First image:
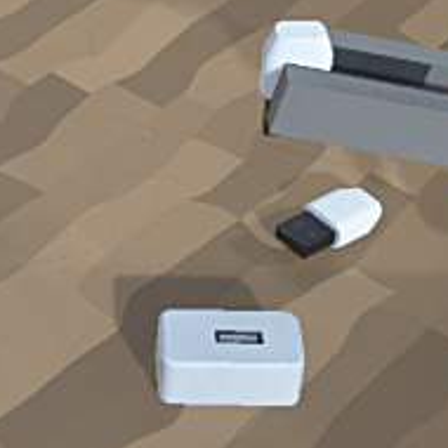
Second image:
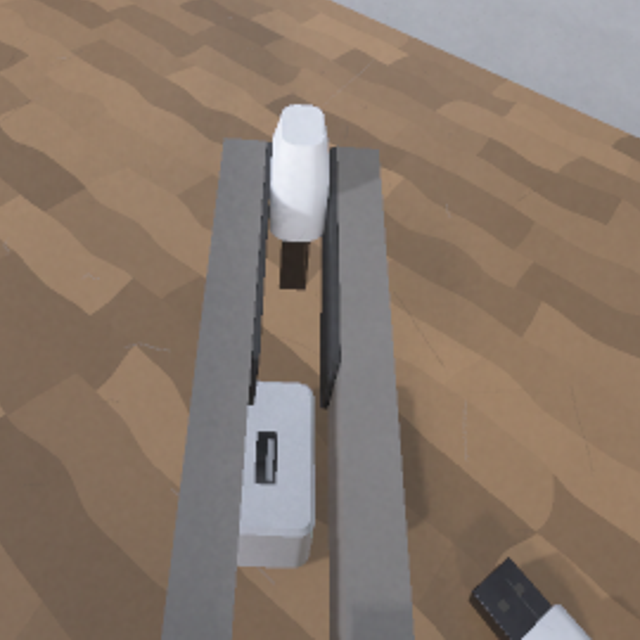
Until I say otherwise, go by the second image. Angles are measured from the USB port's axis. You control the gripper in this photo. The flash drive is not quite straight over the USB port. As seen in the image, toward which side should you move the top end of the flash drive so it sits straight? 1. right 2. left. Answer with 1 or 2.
1

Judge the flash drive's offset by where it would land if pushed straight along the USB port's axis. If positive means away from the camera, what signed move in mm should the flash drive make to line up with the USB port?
+5.1 mm
